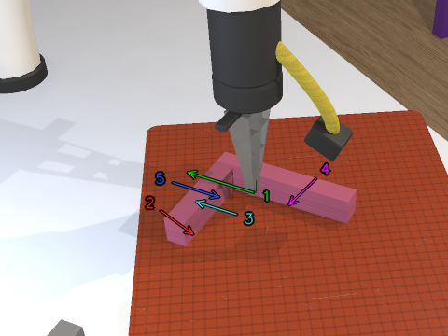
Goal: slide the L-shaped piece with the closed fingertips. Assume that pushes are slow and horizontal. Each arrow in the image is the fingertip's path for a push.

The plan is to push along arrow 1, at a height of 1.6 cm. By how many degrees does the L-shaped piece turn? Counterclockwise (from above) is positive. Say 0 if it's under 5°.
0
